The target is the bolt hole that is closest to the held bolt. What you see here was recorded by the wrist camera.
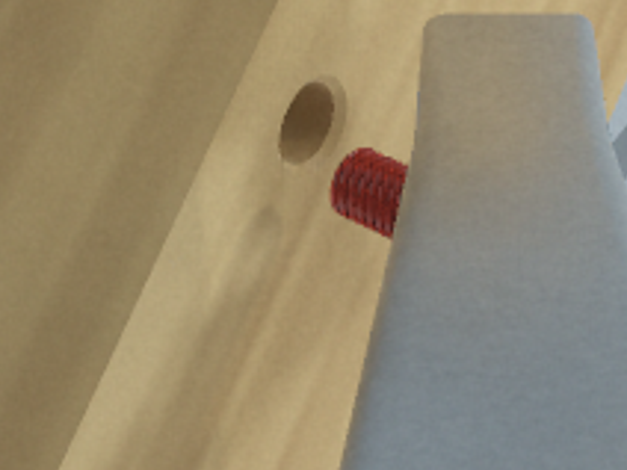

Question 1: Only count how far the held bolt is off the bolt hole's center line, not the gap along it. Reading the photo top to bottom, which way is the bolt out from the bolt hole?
Toward the bottom
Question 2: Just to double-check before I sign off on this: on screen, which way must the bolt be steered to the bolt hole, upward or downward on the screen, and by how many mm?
Upward, 2.9 mm
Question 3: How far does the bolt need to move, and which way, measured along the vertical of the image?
2.9 mm toward the top
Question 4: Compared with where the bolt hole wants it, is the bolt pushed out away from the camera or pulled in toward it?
Pulled in
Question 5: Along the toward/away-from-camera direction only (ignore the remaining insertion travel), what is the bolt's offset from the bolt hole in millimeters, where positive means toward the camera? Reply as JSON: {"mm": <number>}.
{"mm": 0.8}
